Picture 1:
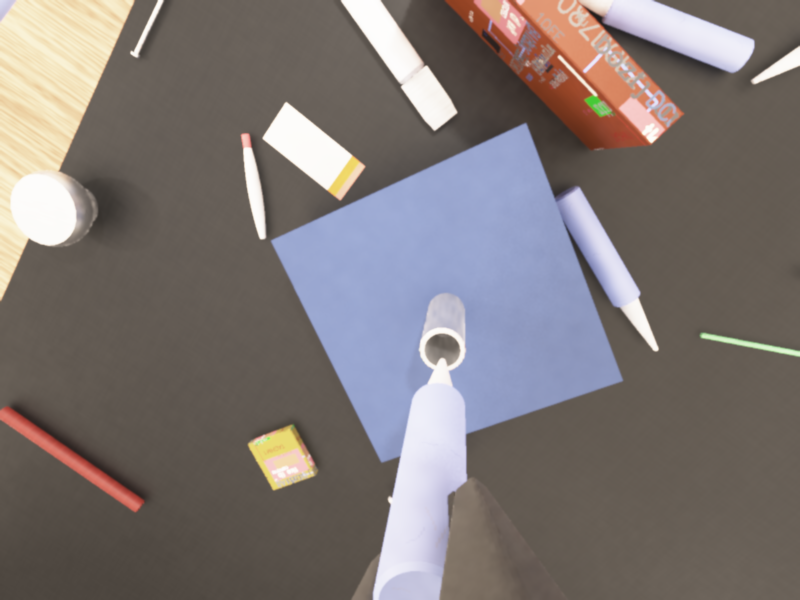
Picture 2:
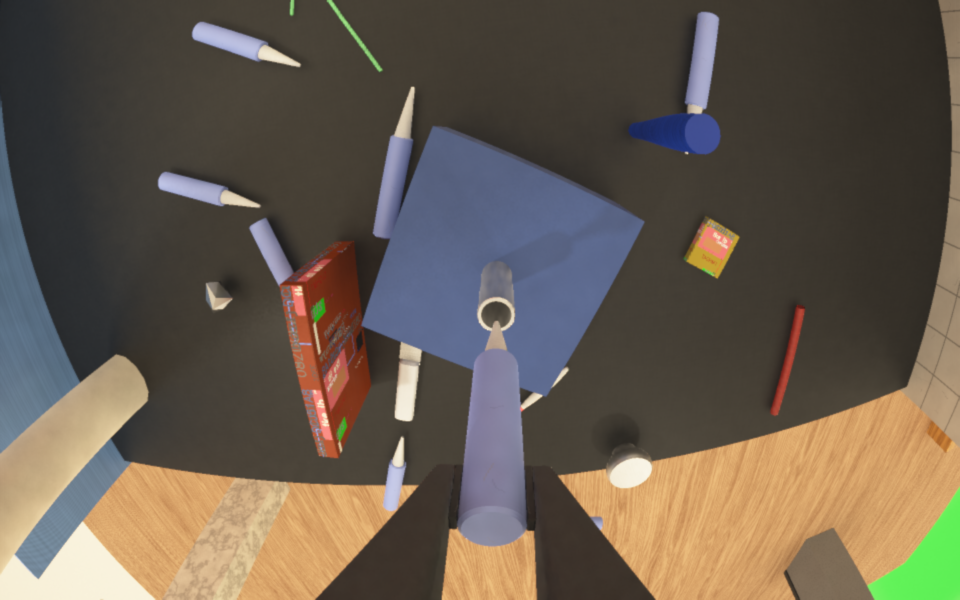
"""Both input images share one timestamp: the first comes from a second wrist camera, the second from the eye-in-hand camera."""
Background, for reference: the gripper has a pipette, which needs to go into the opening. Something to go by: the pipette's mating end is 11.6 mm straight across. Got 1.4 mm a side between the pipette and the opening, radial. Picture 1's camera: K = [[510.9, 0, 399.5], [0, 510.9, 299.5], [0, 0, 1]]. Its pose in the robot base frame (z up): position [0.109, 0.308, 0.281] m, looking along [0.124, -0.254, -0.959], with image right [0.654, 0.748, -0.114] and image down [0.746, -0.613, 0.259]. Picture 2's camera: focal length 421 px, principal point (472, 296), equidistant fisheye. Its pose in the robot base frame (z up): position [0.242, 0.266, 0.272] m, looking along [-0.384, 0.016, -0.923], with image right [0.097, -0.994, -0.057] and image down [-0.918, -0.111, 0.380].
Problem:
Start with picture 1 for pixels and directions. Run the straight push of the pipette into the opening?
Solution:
Yes. It's lined up and straight, so slide it straight in.
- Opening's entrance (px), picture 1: (442, 350)
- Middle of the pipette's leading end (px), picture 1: (442, 361)
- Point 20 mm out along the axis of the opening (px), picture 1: (440, 370)
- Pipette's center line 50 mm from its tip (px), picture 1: (436, 428)
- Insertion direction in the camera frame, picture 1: [0.11, -0.26, 0.96]
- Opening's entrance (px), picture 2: (496, 315)
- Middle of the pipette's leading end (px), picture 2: (496, 323)
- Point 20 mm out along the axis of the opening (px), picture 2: (495, 334)
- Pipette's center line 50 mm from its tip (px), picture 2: (495, 386)
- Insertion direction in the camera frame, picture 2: [0.06, -0.38, 0.92]
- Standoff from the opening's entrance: 10 mm
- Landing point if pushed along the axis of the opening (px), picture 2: (496, 313)
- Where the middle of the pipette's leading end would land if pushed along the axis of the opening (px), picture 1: (443, 351)

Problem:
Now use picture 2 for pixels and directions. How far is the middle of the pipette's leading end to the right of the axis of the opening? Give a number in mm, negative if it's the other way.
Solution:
0
